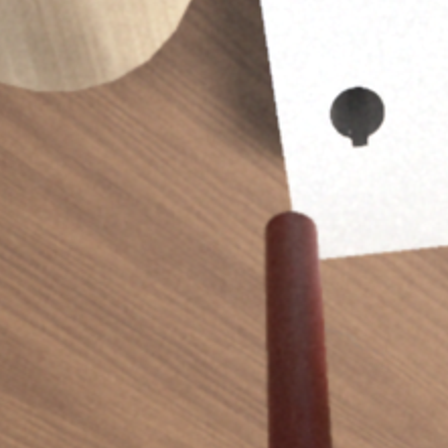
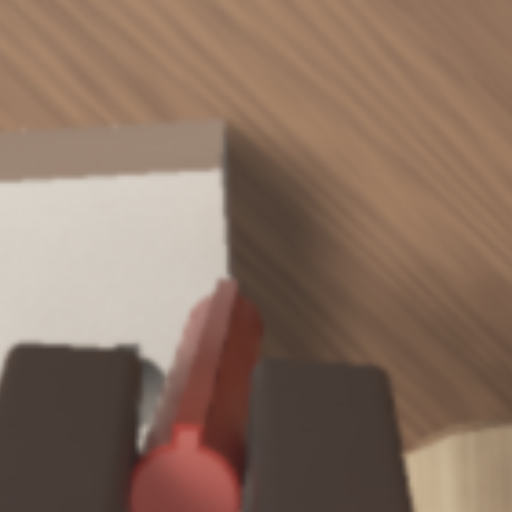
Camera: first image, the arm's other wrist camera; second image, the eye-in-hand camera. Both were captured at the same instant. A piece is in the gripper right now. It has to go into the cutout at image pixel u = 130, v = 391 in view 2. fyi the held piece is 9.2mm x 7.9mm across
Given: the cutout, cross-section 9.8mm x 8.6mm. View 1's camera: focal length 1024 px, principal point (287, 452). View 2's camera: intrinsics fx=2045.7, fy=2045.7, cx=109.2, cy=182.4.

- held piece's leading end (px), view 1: (290, 230)
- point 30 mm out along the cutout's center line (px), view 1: (366, 221)
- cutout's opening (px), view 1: (357, 113)
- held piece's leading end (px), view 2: (224, 328)

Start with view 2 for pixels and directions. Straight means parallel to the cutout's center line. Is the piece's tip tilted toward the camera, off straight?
No.

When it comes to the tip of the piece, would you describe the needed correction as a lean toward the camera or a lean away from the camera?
Toward

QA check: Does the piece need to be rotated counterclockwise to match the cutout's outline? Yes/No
Yes

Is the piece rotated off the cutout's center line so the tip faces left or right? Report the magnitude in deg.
2° right

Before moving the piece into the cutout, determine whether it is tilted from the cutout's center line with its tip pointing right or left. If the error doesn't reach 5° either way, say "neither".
neither
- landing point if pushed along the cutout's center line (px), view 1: (291, 185)
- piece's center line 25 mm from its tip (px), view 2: (214, 373)
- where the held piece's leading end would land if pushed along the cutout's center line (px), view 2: (226, 294)

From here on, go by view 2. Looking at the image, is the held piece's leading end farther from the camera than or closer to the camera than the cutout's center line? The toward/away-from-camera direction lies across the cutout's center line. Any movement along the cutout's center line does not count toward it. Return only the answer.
closer

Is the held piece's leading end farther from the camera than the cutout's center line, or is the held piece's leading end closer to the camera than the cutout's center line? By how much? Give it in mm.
12.4 mm closer
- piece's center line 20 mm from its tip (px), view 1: (295, 326)
